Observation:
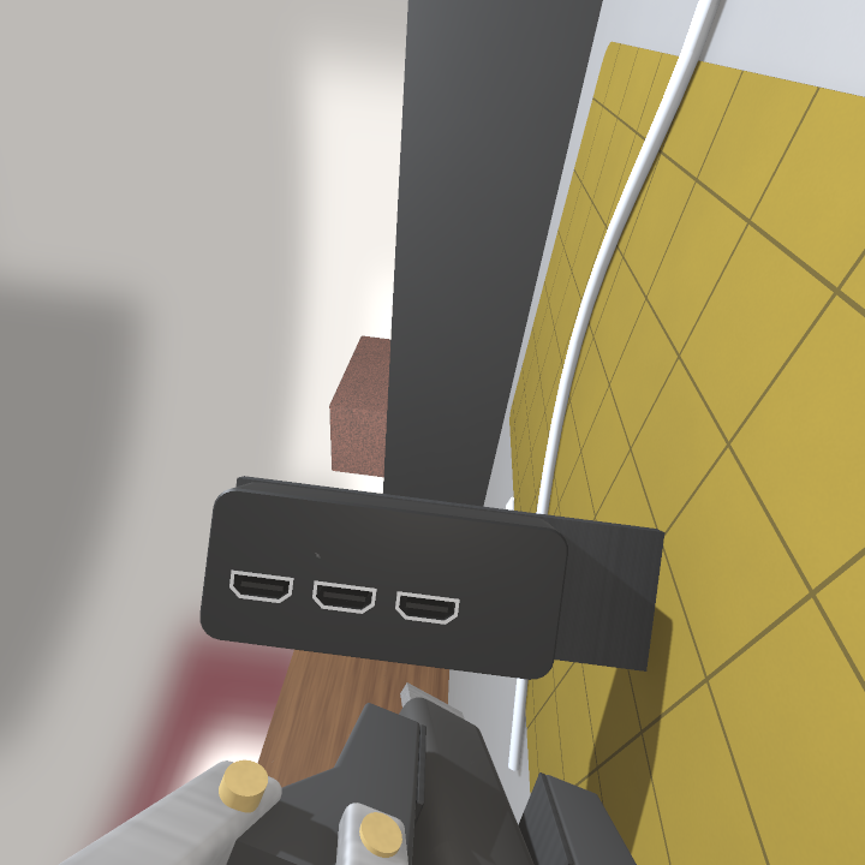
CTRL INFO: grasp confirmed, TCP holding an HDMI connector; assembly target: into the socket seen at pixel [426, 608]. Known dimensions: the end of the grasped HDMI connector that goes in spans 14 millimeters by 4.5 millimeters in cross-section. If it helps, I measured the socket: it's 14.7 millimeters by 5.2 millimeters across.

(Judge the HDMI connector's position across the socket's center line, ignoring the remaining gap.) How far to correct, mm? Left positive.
1.1 mm
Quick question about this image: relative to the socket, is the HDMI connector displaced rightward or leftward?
It's displaced rightward.
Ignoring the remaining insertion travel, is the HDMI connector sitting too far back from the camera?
Yes.
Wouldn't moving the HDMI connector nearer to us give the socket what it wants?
Yes
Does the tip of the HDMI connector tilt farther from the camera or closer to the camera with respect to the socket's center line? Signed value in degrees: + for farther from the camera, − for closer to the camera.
-1
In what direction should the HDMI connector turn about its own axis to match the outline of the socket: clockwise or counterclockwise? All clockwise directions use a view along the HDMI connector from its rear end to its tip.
Counterclockwise
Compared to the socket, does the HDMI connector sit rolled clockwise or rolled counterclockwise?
Clockwise
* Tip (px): (429, 706)
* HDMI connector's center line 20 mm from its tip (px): (446, 775)
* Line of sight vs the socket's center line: 21 degrees
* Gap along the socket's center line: 24.6 mm
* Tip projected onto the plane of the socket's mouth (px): (430, 651)
